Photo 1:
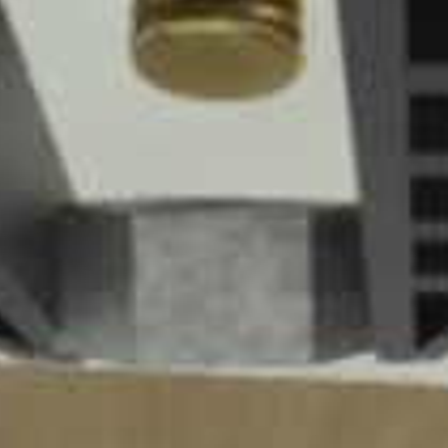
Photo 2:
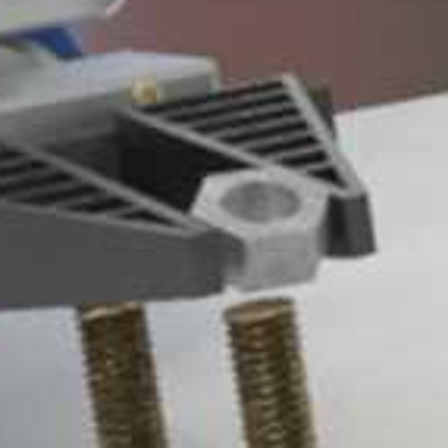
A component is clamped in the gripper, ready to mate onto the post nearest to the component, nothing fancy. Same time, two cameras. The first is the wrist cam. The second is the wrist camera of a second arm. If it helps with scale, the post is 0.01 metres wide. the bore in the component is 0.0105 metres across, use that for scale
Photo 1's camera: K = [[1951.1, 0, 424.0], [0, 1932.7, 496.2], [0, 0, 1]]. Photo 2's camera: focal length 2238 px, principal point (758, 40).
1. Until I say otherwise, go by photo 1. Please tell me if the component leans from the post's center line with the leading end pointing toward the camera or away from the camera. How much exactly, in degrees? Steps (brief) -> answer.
If it were straight, the component would be seen about 68° from end-on
It's seen about 92° from end-on
Its back end leans 92 - 68 = 24° away from the camera, so its leading end points toward the camera
=> 24° toward
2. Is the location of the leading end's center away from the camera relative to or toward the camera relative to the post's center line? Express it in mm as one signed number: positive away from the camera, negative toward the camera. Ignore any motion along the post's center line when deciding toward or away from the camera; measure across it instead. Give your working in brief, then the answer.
Photo 1: leading end at (218, 202), post at (216, 67)
Photo 2: leading end at (259, 257), post at (258, 305)
Let g be the gap along the axis, d the offset away from photo 1's camera, and s the offset to the right in photo 1
s ≈ 0.3 mm
In photo 1 it looks 7.5 mm out along the axis: 0.9 g + 0.44 d = 7.5
In photo 2 it looks 6.2 mm out along the axis: 0.98 g - 0.2 d + 0.06 s = 6.2
Solving: g = 6.9 mm, d = 2.9 mm
=> 2.9
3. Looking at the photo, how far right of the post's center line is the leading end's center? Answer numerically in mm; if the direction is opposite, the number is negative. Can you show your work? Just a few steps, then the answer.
Leading end at (218, 202), post at (216, 67)
Gap along the axis ≈ 6.9 mm
Pushed straight on, it lands at (221, 90)
Its miss has a component of 5.6 px right
Scale that way ≈ 17.78 px/mm
Offset = 5.6 / 17.78 = 0.3 mm
=> 0.3
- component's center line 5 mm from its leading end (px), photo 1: (219, 290)
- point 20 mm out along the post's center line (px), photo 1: (207, 408)
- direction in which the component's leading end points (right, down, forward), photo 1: [0.01, -0.98, -0.19]
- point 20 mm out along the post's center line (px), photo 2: (234, 158)
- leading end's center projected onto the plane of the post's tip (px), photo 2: (267, 308)
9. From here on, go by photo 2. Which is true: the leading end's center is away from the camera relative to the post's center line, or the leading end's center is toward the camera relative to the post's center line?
toward
